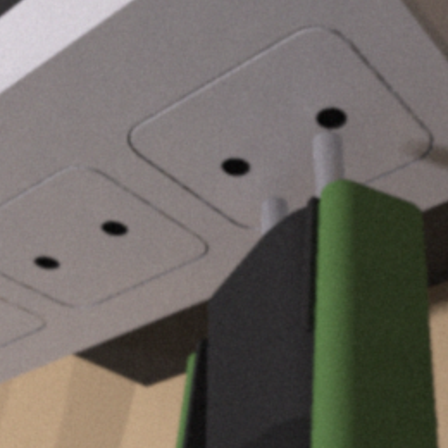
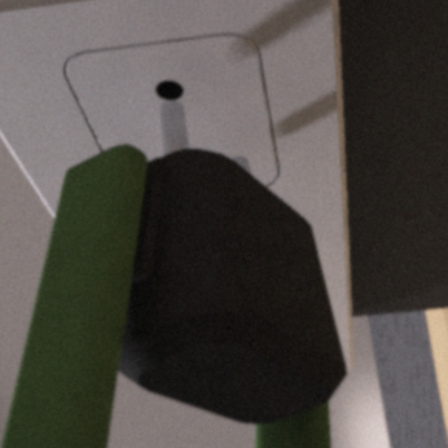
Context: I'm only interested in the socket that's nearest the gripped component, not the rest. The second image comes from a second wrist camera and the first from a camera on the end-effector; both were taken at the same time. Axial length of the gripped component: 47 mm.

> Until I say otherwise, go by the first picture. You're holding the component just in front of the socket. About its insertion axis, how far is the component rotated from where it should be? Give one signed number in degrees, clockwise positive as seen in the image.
-27°
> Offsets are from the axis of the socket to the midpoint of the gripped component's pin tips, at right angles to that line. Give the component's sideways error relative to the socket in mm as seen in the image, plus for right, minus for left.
+3 mm
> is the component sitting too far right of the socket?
yes
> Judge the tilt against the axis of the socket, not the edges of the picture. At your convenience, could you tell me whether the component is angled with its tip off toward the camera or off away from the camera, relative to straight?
Toward
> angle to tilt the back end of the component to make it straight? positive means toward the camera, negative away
+6°
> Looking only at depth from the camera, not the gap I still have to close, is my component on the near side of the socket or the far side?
It's on the far side.
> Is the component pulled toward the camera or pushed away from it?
pushed
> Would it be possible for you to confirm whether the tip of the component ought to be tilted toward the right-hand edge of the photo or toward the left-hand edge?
It ought to be tilted toward the right-hand edge.
